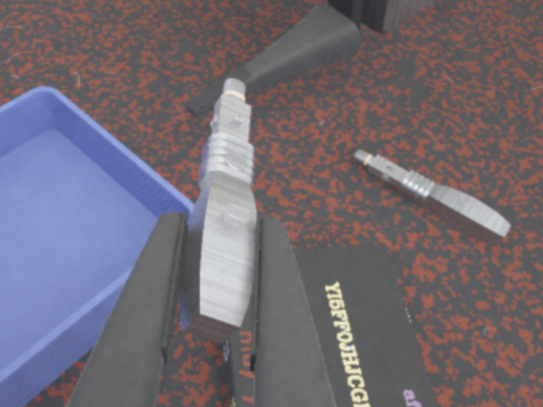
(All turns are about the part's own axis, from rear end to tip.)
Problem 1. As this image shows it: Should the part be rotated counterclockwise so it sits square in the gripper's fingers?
Yes
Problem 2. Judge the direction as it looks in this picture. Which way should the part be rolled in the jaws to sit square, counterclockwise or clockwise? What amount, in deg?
26 deg counterclockwise
